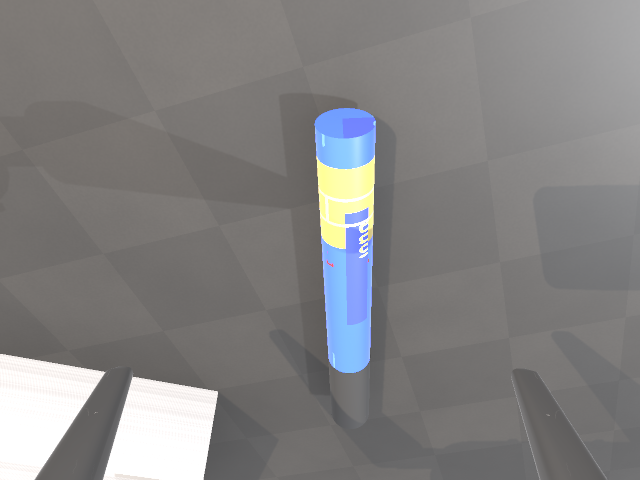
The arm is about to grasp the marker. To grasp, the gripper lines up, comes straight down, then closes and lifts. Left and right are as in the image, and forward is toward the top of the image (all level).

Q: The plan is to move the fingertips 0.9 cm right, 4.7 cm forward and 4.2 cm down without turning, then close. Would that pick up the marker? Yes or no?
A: No

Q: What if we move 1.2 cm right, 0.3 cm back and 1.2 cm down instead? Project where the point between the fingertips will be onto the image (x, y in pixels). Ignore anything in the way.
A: [363, 342]

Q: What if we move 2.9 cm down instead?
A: [322, 288]

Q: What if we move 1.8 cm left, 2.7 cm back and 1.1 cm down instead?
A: [262, 391]

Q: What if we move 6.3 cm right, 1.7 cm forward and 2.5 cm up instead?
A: [636, 425]

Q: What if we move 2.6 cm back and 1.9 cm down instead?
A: [321, 369]

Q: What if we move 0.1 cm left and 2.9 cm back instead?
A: [319, 430]
